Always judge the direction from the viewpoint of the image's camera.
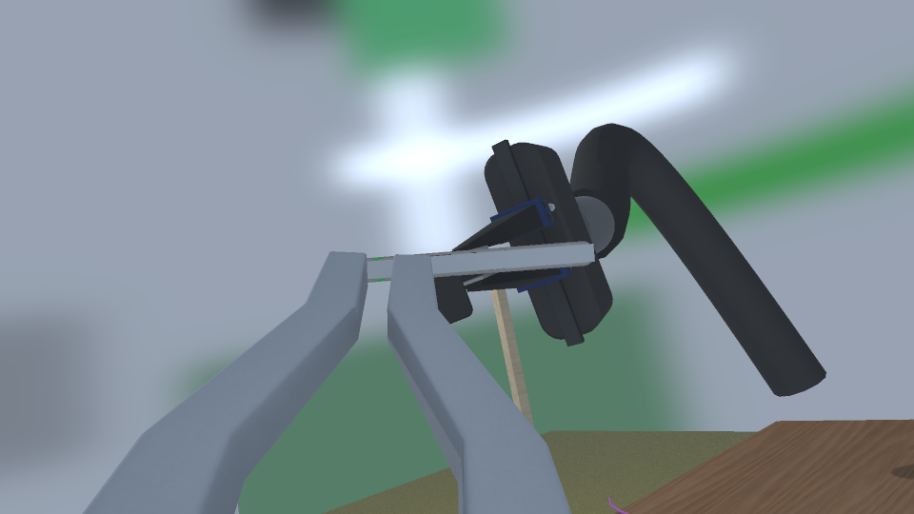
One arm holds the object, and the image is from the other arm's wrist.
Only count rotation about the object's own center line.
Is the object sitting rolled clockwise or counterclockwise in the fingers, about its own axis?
Clockwise
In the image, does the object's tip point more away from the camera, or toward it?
Toward
